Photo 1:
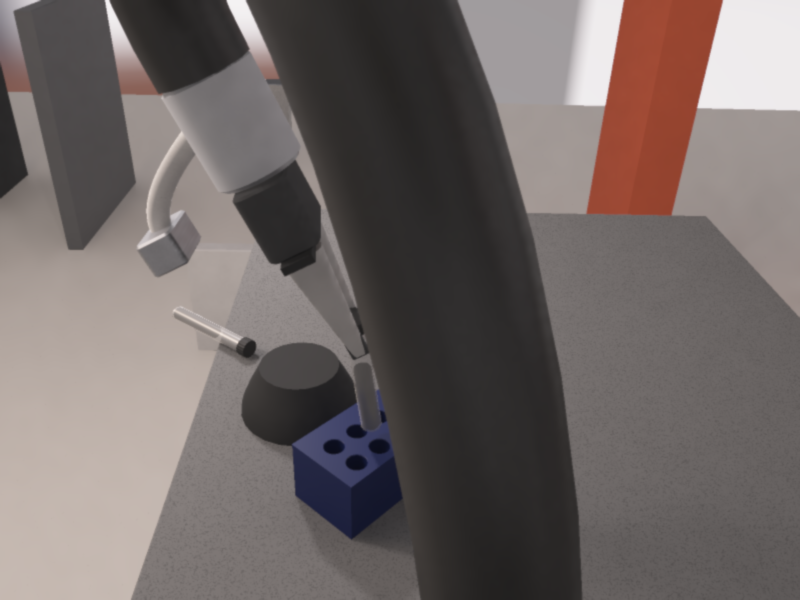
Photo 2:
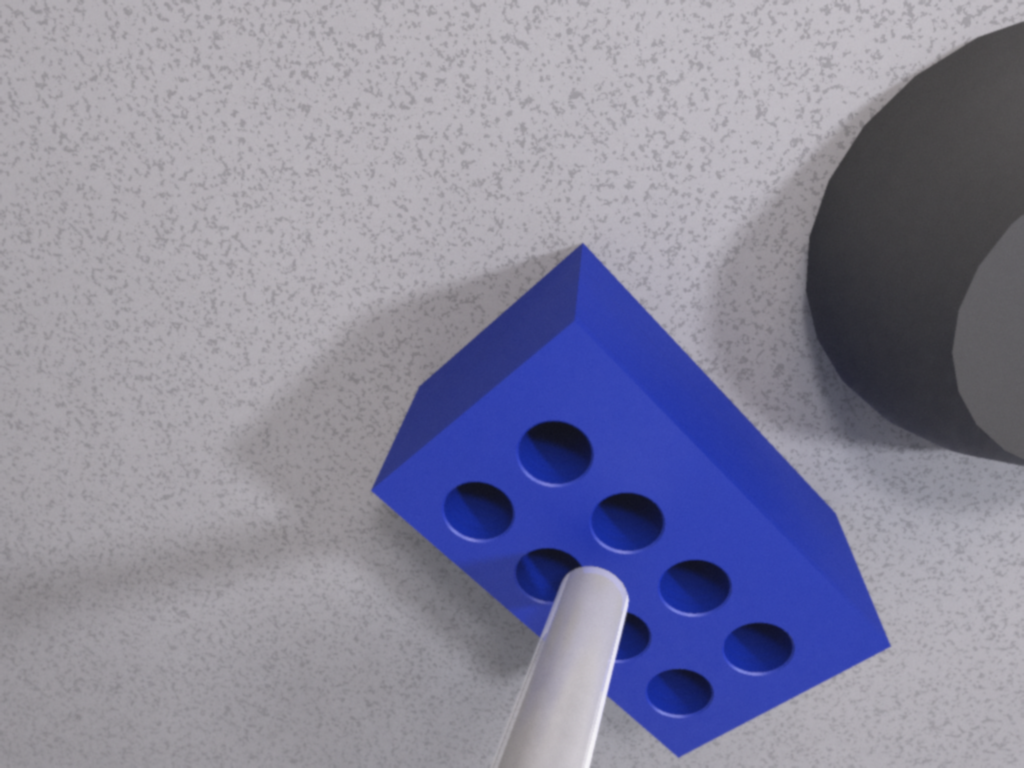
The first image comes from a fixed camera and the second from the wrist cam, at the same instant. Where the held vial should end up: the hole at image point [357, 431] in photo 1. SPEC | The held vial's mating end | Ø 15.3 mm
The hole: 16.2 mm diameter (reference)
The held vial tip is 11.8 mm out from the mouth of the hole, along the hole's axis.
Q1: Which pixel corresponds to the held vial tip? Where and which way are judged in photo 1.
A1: x=371, y=424
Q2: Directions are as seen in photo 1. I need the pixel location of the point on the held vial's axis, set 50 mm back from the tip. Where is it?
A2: x=364, y=379
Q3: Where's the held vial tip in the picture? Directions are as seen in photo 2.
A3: x=594, y=594
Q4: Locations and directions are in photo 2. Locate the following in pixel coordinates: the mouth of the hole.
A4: x=627, y=523
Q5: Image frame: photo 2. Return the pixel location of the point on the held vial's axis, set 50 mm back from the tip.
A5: x=542, y=762
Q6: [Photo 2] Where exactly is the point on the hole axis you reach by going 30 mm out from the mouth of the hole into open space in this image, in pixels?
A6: x=629, y=615
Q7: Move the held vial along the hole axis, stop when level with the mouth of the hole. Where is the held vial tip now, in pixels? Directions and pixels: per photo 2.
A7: x=595, y=560
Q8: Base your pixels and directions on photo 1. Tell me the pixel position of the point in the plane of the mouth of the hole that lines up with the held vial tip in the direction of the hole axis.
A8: x=371, y=436
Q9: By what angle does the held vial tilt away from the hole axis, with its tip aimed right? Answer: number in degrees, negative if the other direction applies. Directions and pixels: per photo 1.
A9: 6.6
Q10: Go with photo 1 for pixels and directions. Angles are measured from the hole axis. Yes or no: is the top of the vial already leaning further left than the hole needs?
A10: yes
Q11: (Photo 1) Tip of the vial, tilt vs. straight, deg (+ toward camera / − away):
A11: -9.5°
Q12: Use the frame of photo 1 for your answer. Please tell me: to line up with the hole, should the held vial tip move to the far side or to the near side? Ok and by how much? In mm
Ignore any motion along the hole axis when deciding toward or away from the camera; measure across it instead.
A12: far side, 6.5 mm
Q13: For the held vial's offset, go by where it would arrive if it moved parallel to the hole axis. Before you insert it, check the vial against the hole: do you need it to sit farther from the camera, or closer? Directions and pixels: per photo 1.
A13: Farther
